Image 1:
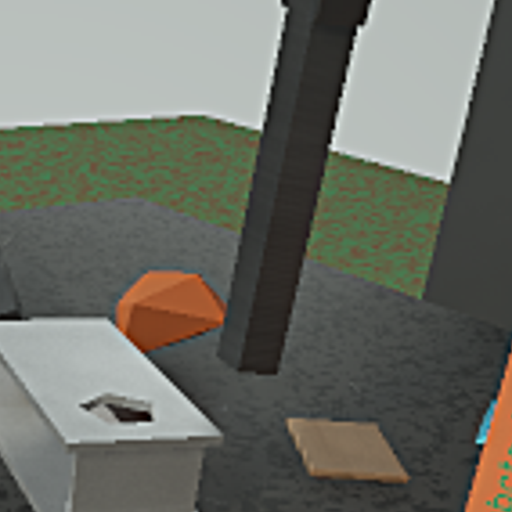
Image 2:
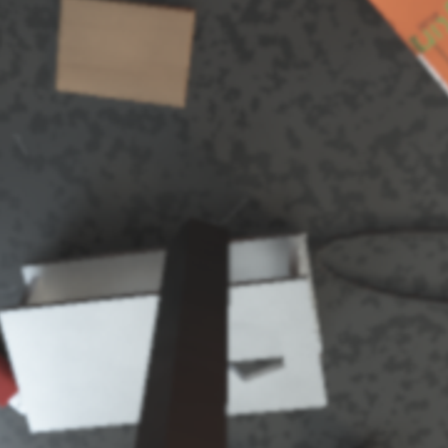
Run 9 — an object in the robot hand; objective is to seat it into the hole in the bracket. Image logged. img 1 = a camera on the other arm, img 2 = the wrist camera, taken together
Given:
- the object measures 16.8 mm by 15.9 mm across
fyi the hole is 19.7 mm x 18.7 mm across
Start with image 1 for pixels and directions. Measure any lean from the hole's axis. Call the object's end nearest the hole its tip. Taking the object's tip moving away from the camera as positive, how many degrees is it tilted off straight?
2°

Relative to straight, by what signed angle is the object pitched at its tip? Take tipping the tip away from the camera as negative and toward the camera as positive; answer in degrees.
-2°

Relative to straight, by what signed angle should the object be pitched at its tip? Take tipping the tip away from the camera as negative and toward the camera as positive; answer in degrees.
+2°

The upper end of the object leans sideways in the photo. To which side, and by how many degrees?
Right, 2°

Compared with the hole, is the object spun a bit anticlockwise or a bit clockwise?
clockwise

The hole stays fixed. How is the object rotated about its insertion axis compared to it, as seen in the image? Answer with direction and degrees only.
clockwise 10 degrees

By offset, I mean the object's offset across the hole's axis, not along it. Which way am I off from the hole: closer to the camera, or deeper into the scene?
Deeper into the scene.

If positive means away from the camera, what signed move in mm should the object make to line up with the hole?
-22 mm

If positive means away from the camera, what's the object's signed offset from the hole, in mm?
+22 mm

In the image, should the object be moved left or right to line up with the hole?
Left
